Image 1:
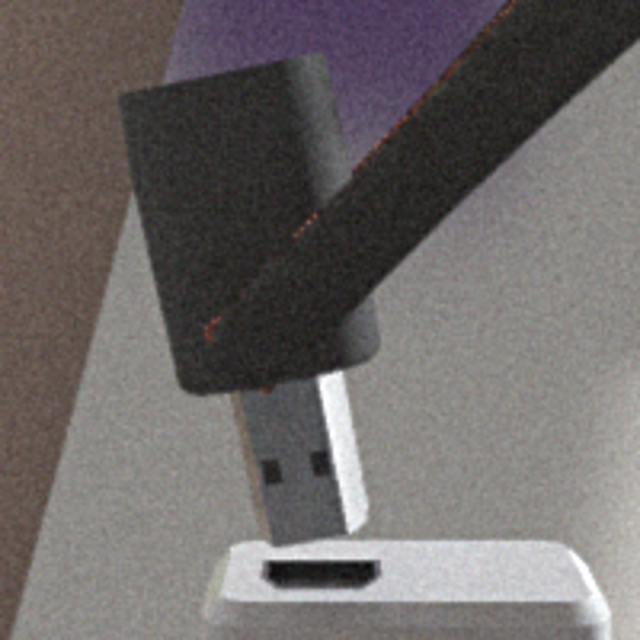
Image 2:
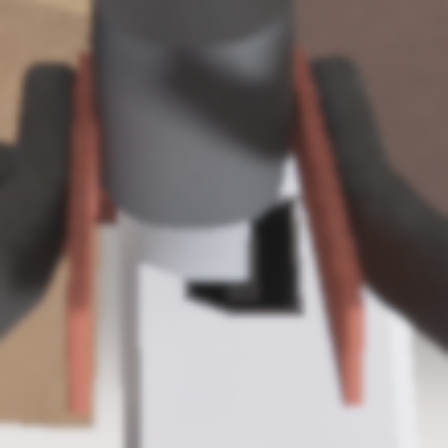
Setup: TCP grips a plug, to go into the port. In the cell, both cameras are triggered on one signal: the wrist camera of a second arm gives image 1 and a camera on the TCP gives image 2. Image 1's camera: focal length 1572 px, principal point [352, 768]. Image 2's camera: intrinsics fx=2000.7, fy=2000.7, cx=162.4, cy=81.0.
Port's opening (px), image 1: [321, 574]
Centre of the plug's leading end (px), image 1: [314, 530]
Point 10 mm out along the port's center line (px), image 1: [320, 445]
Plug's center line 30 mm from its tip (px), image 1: [227, 103]
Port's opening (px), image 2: [242, 256]
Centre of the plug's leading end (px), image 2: [193, 231]
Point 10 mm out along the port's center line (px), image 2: [248, 207]
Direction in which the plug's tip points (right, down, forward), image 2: [0.01, 0.57, 0.82]
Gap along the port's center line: 4 mm
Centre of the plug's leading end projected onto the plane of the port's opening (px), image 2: [192, 251]
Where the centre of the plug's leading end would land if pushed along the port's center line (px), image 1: [315, 587]
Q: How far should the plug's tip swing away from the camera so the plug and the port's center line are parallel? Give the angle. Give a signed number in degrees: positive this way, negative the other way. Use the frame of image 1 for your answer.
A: -1
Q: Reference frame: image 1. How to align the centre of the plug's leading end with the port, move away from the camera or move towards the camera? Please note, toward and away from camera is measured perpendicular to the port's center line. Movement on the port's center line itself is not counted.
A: Away
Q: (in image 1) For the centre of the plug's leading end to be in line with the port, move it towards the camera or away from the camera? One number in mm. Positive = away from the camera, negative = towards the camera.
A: 4
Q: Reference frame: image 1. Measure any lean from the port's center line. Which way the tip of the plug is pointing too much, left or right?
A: It points too much to the right.
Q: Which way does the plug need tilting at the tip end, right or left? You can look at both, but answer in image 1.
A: Left
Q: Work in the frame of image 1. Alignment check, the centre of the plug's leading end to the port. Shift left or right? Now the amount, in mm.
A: 0 mm
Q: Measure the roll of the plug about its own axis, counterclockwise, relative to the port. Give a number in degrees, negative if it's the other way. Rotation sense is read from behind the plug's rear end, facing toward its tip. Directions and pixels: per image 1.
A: -2
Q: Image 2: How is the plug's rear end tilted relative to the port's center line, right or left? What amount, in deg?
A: Left, 2 degrees
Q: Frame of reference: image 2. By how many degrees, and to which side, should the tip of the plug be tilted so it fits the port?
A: 2° to the left
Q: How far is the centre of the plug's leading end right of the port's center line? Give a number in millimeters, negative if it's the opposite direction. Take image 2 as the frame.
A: -4
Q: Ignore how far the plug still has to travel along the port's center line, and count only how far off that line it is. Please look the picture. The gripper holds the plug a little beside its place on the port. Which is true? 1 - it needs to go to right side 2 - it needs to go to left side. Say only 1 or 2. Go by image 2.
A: 1
